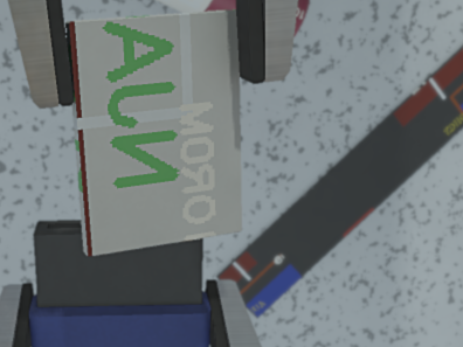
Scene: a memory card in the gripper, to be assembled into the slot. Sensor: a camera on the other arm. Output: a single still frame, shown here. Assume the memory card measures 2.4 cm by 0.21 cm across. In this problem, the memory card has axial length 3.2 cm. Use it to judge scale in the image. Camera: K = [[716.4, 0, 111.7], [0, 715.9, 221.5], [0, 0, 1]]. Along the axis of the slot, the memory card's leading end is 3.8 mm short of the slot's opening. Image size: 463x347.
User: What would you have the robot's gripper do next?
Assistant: Swing the memory card's back end 3° to the right and 3° nearer to the camera, pivoting on its leading end. Roll it 18° clockwise, as seen from its back end. Shift the memory card 7.4 mm to the left and 18.9 mm further from the camera. Then guide it straight in.
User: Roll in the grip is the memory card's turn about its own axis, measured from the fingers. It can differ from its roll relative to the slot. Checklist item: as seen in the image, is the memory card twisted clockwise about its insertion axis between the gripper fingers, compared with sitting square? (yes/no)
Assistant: No
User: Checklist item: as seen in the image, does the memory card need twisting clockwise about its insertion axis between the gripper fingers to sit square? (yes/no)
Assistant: Yes
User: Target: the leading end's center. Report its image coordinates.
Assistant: (164, 242)
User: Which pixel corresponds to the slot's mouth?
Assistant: (118, 224)
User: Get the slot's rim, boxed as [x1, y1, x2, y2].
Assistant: [47, 220, 189, 228]
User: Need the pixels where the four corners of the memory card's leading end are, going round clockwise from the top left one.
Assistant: (83, 253), (235, 228), (242, 232), (87, 257)
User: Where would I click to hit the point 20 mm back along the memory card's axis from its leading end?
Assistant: (158, 105)
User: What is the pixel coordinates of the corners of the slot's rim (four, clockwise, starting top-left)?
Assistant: (48, 223), (187, 220), (189, 225), (47, 228)
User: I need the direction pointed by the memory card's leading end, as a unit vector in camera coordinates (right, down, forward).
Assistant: [0.06, 0.96, 0.28]
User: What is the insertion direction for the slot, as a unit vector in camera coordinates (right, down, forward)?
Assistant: [0.02, 0.94, 0.33]
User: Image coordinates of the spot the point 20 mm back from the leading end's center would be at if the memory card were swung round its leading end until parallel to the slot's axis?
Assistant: (164, 105)
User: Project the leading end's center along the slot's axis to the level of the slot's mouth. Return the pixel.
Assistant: (164, 266)
